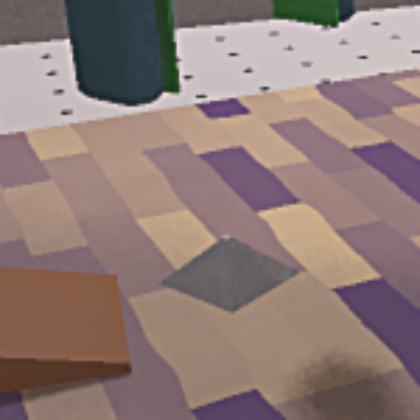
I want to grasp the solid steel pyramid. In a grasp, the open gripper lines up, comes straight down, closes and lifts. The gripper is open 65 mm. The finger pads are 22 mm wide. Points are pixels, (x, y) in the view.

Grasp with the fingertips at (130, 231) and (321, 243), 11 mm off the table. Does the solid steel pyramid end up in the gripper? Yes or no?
No
